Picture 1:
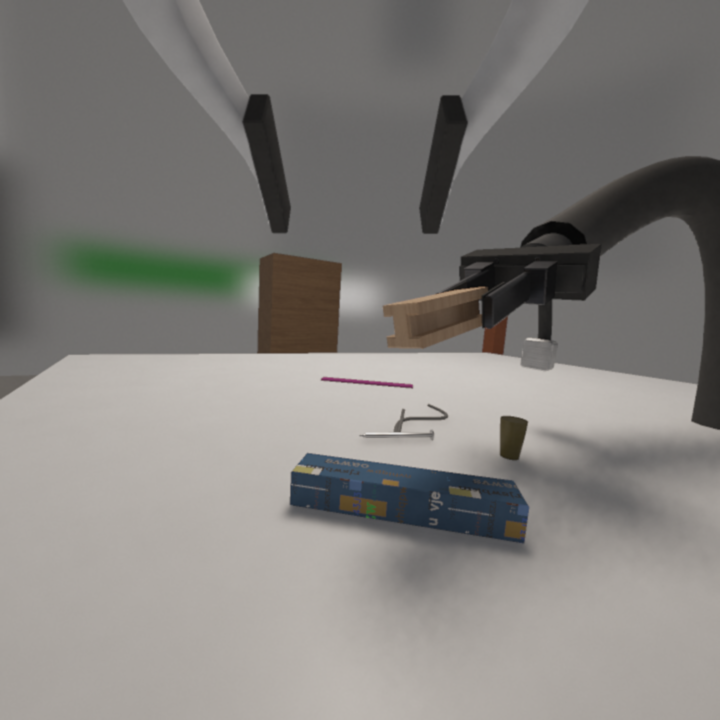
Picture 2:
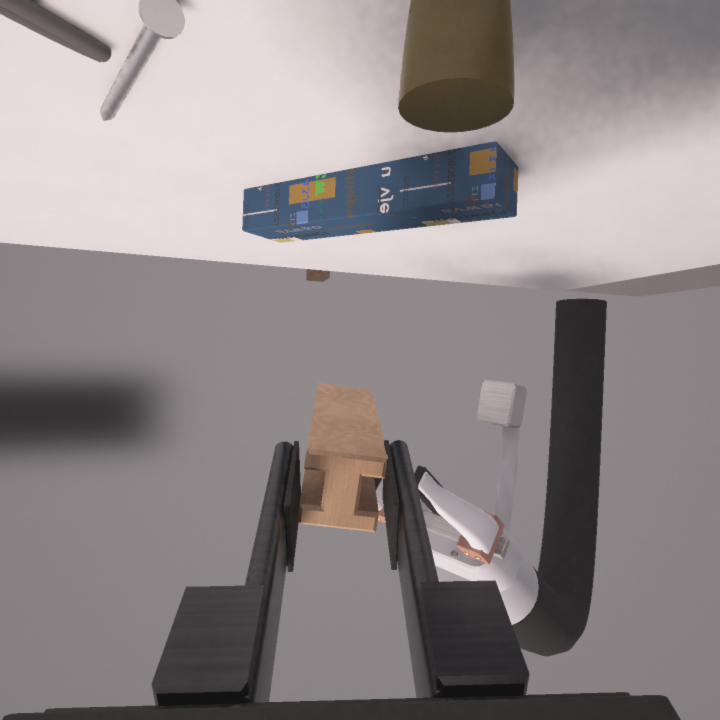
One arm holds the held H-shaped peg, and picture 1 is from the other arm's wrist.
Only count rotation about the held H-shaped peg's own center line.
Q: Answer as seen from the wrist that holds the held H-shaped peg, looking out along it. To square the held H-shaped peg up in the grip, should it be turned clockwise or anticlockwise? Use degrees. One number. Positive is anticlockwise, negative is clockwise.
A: 8

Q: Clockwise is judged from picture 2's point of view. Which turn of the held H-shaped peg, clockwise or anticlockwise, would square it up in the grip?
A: Anticlockwise

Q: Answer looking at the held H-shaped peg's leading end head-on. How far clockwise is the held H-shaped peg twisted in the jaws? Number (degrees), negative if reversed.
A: -8
